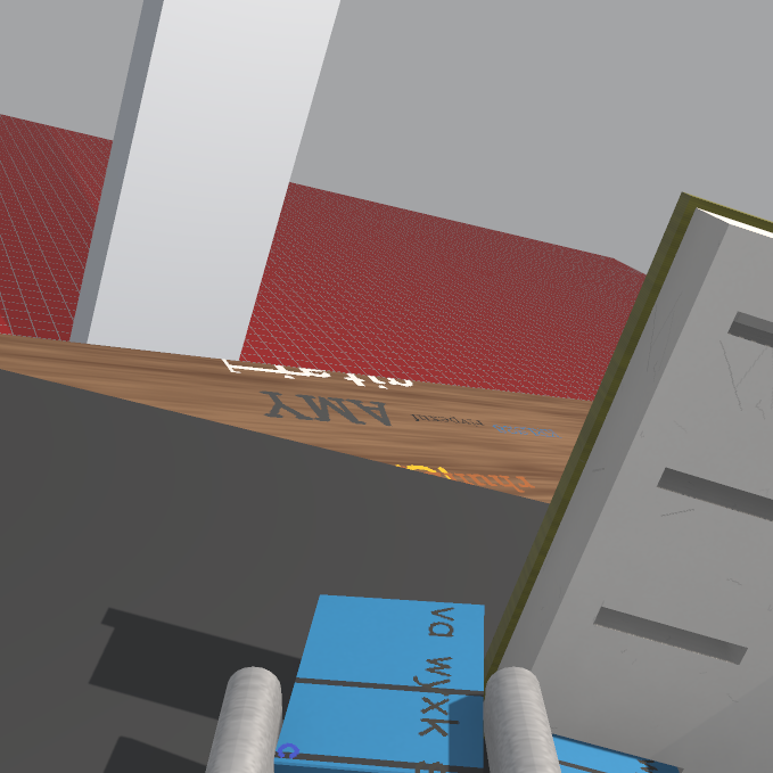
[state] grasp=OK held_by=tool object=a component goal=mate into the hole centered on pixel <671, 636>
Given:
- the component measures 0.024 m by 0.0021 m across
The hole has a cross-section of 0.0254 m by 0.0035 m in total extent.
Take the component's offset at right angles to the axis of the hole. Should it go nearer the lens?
No

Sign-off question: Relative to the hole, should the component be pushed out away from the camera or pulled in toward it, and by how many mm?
Out away from the camera, 23.4 mm

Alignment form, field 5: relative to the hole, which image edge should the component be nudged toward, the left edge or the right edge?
Right edge

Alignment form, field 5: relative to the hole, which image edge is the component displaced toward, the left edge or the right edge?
Left edge

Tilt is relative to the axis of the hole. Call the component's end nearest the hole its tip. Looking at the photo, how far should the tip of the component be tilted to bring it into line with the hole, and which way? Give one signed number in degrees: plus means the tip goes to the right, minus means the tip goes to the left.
-7°

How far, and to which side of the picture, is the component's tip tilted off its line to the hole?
7° to the right

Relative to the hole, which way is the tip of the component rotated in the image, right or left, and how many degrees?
Right, 7 degrees

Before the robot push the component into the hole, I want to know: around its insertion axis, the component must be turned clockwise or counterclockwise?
Clockwise

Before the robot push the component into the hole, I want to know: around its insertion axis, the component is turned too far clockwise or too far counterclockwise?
Too far counterclockwise
